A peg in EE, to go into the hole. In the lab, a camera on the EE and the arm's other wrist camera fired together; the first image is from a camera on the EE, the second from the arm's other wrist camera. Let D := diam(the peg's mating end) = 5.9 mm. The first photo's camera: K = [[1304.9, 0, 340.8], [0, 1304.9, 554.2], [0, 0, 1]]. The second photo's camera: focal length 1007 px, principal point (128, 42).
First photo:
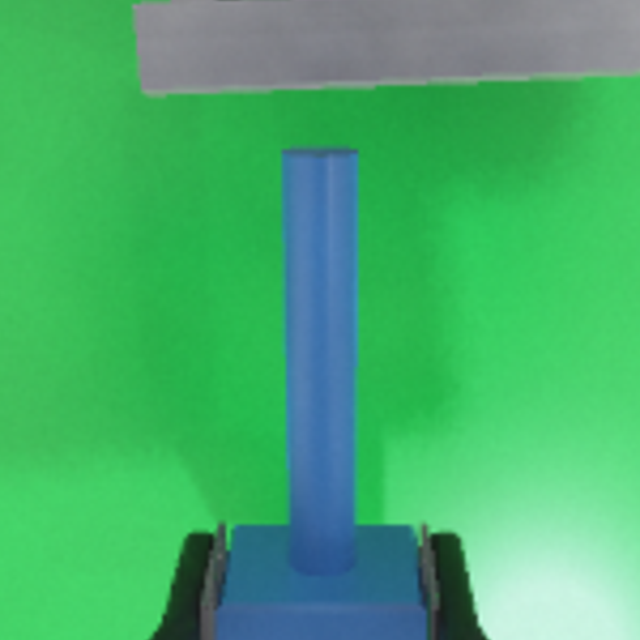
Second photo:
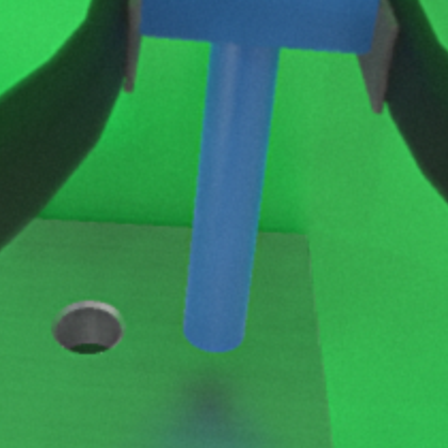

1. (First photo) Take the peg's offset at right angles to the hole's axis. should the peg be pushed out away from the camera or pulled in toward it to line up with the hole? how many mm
pushed out away from the camera, 5.2 mm

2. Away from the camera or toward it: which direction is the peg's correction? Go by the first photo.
Away from the camera.

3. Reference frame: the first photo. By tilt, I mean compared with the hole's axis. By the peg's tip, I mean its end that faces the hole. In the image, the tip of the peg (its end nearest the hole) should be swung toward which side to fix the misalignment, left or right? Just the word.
left

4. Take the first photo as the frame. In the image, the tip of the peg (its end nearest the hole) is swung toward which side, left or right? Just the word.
right

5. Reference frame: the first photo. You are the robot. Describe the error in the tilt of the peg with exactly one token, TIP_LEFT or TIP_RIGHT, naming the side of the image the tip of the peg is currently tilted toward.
TIP_RIGHT

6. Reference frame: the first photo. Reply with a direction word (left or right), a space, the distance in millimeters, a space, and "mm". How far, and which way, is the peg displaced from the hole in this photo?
left 12.7 mm

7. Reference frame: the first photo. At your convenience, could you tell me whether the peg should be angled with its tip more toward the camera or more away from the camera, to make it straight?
Away

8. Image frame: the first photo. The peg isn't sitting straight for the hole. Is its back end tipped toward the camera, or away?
Away

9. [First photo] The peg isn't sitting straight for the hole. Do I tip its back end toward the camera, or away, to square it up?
Toward
